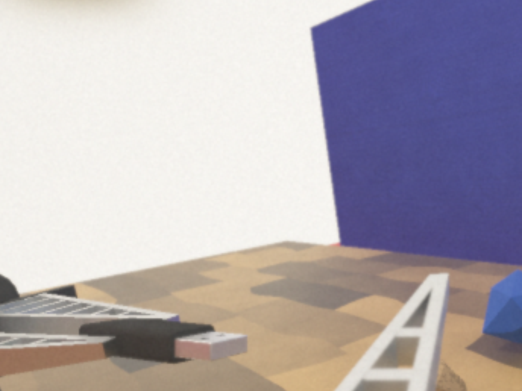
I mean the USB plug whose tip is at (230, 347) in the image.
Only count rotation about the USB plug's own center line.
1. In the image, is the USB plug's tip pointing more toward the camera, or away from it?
Toward
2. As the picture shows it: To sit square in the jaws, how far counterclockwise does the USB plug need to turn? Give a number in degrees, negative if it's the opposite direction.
+11
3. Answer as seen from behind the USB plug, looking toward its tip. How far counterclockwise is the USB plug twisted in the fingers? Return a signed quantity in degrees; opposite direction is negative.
+11
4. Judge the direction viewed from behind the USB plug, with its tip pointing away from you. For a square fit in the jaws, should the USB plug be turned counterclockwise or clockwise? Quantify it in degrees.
Clockwise, 11 degrees
